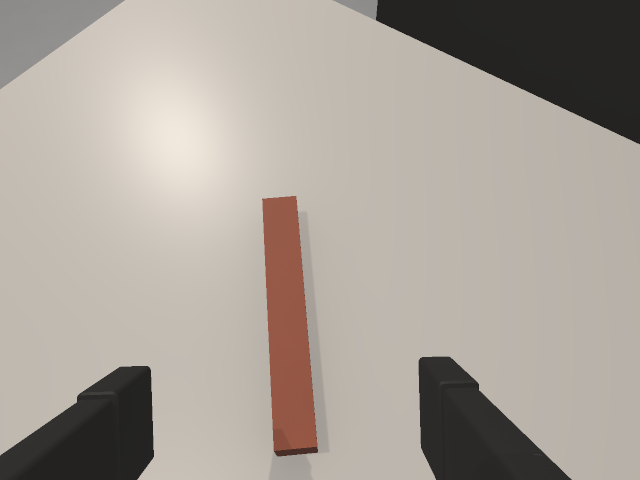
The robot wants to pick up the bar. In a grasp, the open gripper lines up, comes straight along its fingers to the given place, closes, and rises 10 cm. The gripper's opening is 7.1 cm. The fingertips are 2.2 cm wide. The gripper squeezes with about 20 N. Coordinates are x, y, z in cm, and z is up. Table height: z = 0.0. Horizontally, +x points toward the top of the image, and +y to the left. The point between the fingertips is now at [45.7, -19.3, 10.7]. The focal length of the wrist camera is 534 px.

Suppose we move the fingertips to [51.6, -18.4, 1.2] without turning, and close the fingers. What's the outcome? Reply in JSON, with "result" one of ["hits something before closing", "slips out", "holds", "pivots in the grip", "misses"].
{"result": "holds"}
